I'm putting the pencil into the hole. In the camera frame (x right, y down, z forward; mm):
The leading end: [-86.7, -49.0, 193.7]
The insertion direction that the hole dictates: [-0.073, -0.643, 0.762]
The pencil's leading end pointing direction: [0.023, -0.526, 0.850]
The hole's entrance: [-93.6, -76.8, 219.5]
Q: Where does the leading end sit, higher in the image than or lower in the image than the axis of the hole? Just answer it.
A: lower

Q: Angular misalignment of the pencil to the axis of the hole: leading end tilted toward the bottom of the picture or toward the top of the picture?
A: down

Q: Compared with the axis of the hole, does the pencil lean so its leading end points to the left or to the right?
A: right

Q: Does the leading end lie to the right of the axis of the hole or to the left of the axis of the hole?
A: right
